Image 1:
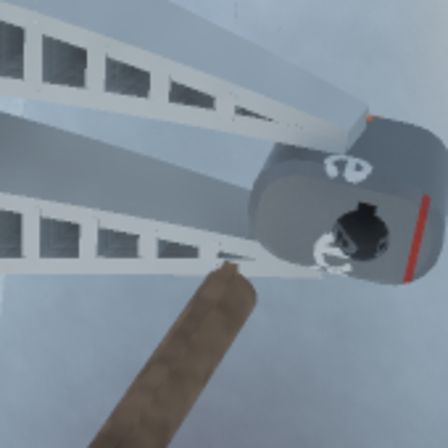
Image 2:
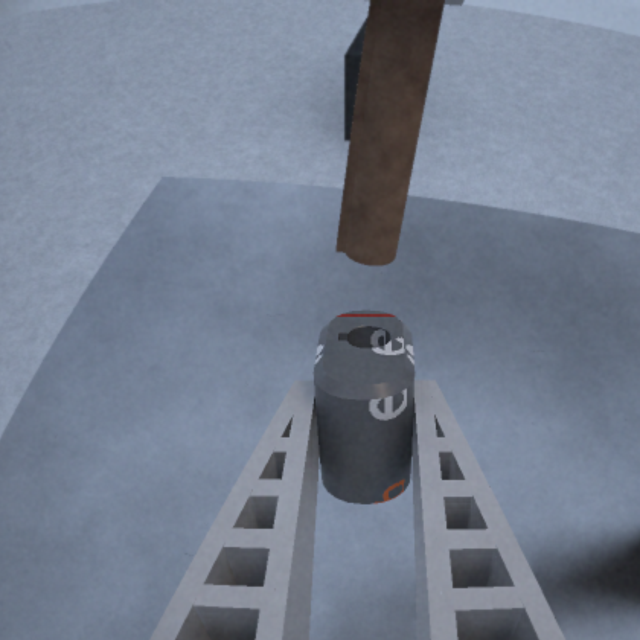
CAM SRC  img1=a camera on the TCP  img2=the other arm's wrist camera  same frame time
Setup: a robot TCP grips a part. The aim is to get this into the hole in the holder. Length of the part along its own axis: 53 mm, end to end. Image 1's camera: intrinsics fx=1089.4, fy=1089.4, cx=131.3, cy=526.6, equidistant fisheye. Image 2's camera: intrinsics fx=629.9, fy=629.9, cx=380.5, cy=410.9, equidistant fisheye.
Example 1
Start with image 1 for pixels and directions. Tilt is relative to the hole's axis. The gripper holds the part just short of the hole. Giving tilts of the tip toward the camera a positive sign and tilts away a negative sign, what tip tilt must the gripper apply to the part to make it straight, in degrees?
-10°

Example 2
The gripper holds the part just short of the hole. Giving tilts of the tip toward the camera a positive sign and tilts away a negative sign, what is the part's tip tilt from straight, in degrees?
+10°

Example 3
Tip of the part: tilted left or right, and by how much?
Right by 7°

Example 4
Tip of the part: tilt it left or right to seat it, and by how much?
Left by 7°

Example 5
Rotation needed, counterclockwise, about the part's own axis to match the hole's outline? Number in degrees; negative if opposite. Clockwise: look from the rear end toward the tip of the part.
-1

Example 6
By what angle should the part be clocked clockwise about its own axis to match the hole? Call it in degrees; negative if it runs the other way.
+1
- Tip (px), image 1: (230, 292)
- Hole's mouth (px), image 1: (361, 236)
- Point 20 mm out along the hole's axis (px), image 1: (343, 297)
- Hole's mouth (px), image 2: (368, 336)
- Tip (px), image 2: (370, 252)
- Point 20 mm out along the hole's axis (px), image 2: (367, 241)
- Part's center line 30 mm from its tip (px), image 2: (401, 66)
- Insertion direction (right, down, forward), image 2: [0.00, 0.80, 0.60]
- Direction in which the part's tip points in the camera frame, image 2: [-0.15, 0.70, 0.70]
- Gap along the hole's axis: 24.2 mm
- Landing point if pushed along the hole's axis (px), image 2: (371, 380)
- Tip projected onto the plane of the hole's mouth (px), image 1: (264, 219)

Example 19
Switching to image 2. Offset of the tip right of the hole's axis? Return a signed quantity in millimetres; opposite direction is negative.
+0.5
